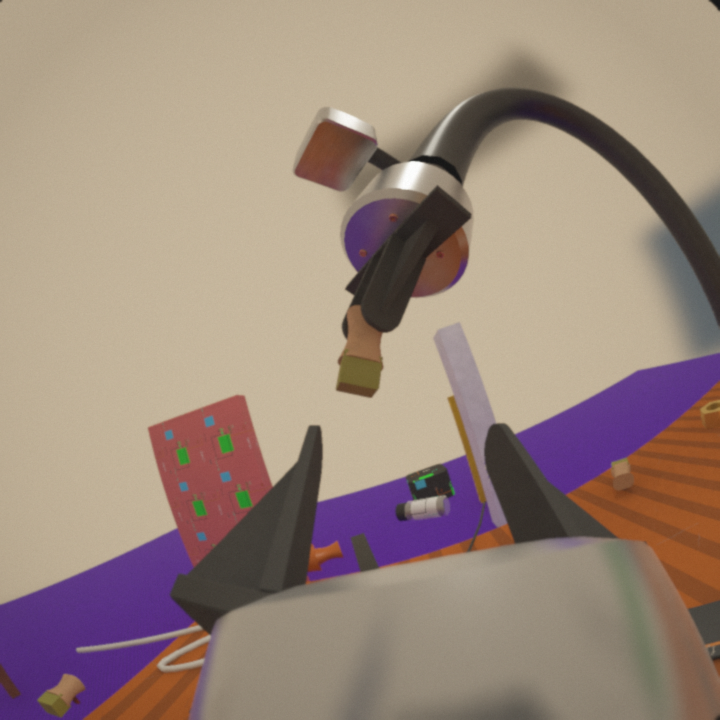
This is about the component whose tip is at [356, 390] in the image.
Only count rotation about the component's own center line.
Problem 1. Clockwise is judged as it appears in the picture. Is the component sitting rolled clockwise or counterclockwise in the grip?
Counterclockwise
